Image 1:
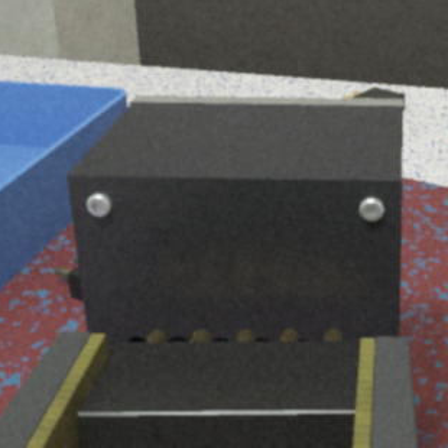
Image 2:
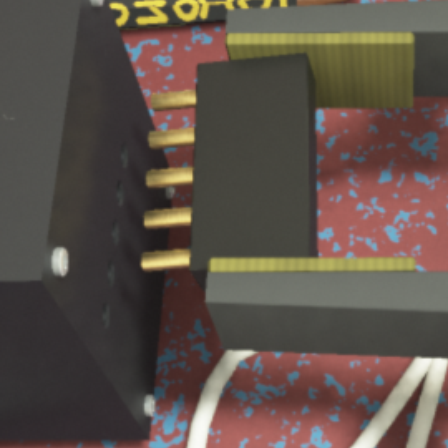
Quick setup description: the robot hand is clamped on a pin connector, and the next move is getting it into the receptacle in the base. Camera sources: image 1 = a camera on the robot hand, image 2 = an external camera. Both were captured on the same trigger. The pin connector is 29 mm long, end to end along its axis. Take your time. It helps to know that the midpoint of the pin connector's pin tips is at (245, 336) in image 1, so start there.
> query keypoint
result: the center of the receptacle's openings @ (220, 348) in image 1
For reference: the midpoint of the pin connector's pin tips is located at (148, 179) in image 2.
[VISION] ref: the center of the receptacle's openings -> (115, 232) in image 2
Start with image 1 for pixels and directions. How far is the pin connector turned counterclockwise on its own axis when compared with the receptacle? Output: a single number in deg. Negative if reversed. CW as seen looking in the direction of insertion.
0
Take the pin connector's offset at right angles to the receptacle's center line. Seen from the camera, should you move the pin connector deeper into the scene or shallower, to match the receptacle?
Deeper
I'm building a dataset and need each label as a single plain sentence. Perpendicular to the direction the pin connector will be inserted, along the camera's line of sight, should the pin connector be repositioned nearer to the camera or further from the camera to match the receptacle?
It should be repositioned further from the camera.
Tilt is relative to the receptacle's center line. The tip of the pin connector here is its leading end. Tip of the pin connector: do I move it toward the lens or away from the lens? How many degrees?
Toward the lens, 6°
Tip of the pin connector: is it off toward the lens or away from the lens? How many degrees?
Away from the lens, 6°
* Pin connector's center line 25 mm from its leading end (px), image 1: (223, 421)
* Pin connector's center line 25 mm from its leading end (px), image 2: (288, 166)
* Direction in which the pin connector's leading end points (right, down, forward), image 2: [-0.99, 0.09, 0.08]
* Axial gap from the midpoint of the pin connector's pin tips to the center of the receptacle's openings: 0.69 cm
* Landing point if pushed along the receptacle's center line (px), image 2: (109, 180)
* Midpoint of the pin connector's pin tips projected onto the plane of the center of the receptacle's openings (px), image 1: (252, 315)
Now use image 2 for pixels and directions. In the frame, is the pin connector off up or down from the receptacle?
up
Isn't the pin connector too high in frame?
Yes
